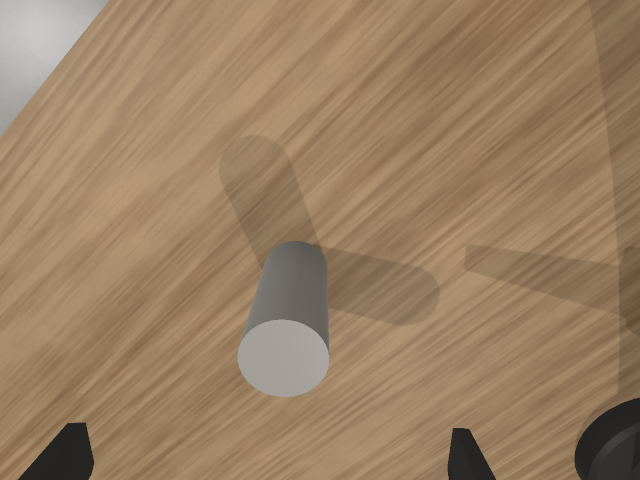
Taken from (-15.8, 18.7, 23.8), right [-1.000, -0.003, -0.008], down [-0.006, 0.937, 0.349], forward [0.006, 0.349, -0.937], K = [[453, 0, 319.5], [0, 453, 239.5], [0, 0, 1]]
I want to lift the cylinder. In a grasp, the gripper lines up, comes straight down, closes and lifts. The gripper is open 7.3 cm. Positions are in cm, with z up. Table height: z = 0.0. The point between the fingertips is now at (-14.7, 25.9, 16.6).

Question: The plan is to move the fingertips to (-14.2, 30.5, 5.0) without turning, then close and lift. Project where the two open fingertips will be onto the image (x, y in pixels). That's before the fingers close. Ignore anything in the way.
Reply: (213, 331) and (365, 333)

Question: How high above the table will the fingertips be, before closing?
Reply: 5.0 cm

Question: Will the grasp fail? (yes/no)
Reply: no
